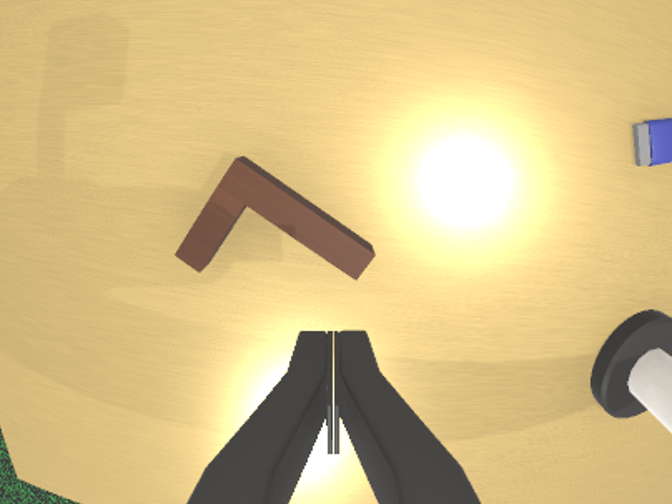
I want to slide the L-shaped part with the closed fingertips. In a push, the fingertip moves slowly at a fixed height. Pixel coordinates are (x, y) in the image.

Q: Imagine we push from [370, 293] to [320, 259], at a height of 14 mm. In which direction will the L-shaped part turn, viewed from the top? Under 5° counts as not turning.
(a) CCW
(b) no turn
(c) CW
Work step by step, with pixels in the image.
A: In the image, it goes mostly left.
The center of mass is at [268, 219].
The push's line passes through the center of mass.
Pushing left, through the center of mass, slides it with almost no turn.
Answer: b
